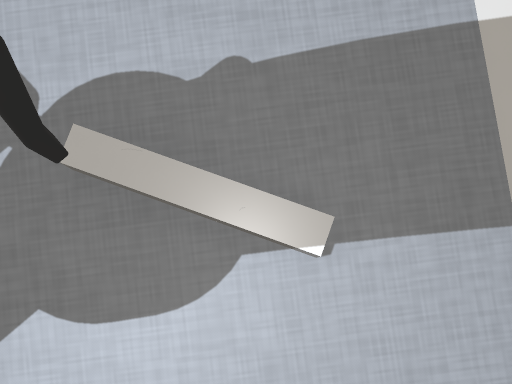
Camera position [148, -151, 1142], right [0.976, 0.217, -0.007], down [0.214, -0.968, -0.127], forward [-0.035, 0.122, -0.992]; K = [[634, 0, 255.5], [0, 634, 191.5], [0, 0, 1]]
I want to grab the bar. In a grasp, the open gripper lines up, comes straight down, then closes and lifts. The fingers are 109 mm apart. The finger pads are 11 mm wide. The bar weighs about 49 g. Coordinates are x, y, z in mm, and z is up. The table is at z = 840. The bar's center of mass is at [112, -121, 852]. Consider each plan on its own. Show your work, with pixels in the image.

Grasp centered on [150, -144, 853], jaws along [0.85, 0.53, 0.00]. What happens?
Open fingertips: [155, 300] and [380, 219]
Their height above the table: 13 mm
Way in: clear.
The fingers overlap it by 11 mm from their tips.
They meet a corner or a slope.
That's too steep for friction to hold.
Answer: It slips out as the fingers close.

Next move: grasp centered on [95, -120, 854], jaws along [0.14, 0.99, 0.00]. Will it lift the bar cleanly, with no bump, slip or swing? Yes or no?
Open fingertips: [118, 293] and [204, 73]
Their height above the table: 14 mm
Way in: clear.
The fingers overlap it by 9 mm from their tips.
Width at the pads: 17 mm
Once gripped, the pads press on it head-on.
Weight: about 49 g
Center of mass: [197, 192], 17 mm horizontally from the middle of where it's gripped
The pads can hold that.
Answer: Yes
